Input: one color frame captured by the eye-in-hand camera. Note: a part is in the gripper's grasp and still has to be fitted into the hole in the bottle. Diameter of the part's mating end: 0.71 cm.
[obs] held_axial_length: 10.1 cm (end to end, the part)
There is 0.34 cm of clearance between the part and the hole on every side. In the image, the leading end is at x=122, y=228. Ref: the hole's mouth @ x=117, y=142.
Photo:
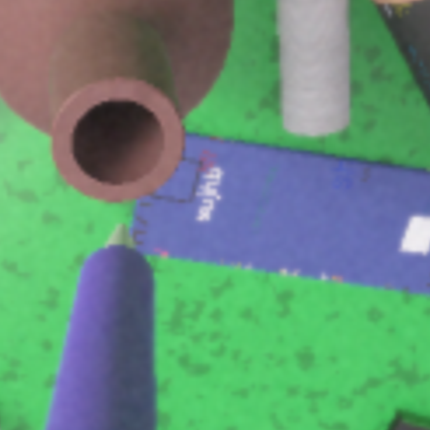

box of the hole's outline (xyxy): [71, 99, 164, 184]
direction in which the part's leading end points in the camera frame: [0.08, -0.25, 0.96]
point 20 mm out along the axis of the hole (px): x=125, y=204
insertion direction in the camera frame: [0.00, -0.52, 0.86]
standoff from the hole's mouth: 13.2 mm
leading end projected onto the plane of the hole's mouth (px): x=118, y=187
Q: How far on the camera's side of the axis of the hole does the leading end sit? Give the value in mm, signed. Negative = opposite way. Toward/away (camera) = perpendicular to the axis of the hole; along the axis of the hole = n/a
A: -7.3
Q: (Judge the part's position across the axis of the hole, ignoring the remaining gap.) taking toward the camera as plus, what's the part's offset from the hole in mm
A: -7.3 mm
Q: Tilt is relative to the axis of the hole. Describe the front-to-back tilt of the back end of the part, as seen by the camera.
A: Leaning toward the camera
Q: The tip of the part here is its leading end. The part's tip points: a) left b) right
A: b
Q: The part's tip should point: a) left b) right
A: a
